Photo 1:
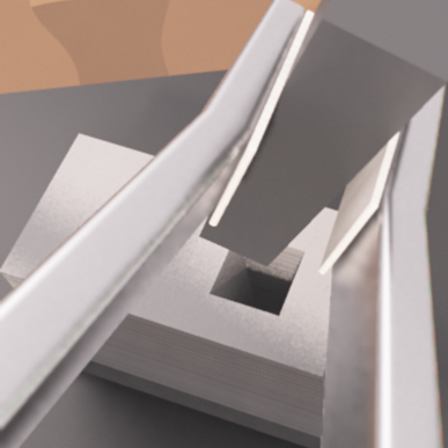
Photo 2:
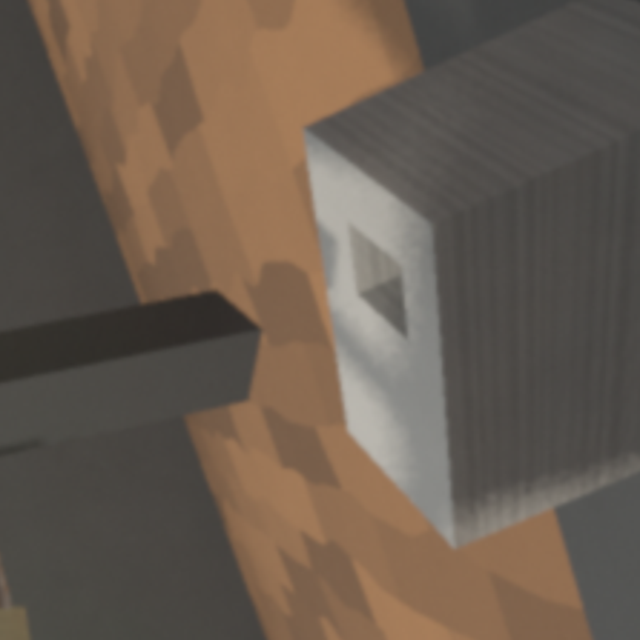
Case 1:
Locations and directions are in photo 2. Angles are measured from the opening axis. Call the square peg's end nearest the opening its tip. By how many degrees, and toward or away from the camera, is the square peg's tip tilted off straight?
17 degrees, away from the camera.
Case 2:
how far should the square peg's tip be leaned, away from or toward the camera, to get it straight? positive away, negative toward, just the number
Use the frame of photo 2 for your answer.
-17°
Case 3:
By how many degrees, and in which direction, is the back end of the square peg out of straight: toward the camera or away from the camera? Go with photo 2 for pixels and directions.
17°, toward the camera
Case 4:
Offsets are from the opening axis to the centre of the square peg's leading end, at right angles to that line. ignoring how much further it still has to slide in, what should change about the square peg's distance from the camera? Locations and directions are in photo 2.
make it farther
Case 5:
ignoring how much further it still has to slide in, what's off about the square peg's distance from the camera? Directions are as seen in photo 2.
it's too close
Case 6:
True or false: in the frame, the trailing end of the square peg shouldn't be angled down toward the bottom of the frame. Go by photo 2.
False
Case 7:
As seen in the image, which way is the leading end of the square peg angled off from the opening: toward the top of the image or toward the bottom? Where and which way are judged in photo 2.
bottom
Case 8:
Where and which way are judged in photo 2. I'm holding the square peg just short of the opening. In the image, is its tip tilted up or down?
Down
